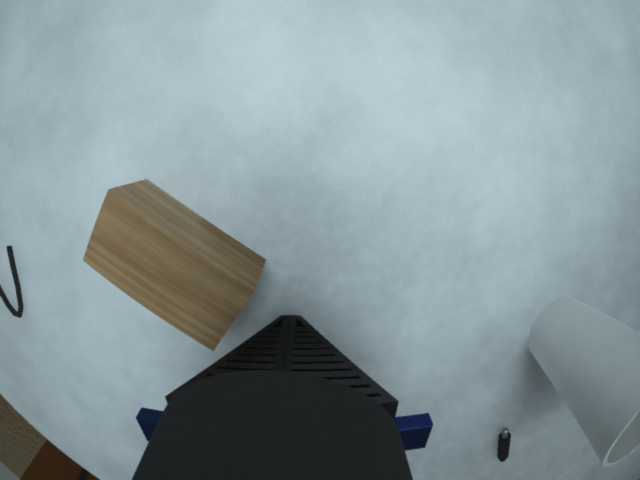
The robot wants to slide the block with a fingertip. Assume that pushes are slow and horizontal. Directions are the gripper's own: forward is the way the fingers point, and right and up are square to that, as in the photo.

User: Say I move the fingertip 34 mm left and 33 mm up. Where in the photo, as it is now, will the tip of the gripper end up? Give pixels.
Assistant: [215, 259]

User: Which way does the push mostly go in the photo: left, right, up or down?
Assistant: left

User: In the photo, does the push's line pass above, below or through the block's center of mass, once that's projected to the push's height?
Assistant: Above it

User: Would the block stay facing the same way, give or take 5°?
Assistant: No
